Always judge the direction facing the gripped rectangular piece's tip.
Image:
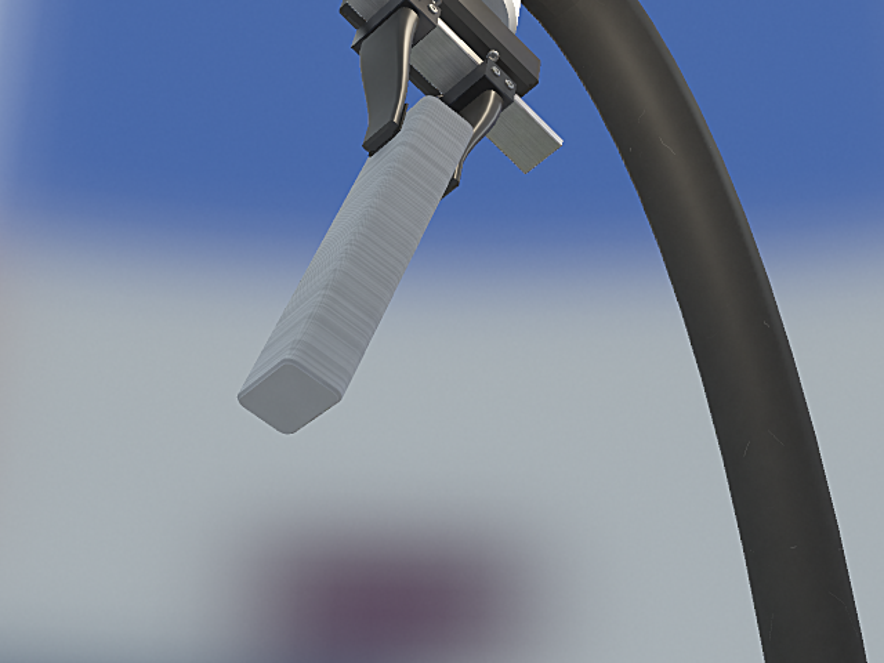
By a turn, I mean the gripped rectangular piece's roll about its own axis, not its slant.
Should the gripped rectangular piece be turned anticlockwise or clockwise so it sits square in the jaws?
Clockwise
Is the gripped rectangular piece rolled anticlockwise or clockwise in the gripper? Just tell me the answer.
Anticlockwise
